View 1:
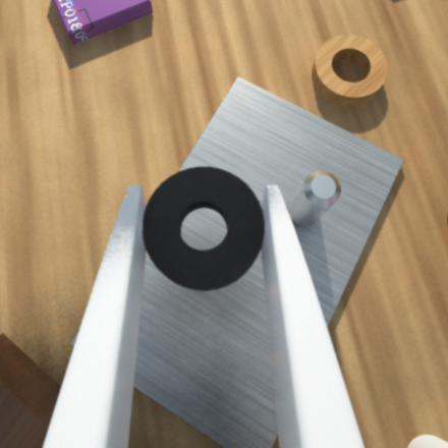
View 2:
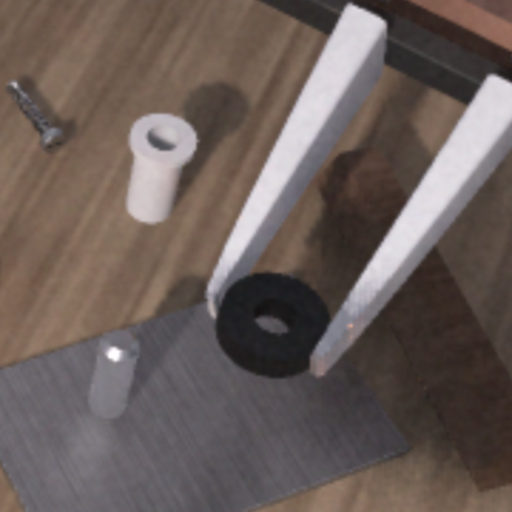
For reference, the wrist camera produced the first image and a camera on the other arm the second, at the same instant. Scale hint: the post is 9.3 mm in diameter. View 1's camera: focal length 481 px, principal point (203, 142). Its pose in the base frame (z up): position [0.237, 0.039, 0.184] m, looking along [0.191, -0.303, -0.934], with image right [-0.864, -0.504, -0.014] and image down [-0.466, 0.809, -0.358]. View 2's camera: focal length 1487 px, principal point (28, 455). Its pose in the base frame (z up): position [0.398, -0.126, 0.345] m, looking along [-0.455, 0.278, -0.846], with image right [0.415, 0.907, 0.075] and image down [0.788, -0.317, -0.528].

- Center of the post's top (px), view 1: (323, 186)
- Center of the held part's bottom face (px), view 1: (204, 230)
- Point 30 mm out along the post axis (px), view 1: (358, 142)
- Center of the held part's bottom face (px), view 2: (268, 334)
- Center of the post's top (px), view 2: (120, 339)
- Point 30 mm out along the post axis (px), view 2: (138, 256)
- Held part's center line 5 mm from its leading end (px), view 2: (274, 320)
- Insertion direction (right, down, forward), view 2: [-0.07, 0.53, 0.85]
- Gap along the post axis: 12.7 mm
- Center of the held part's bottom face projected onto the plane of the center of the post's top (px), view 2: (257, 367)
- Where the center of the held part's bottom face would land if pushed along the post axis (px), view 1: (204, 240)

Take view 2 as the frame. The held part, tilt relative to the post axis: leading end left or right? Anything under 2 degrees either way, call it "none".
none

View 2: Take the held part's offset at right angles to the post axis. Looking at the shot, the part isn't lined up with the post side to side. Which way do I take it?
Left
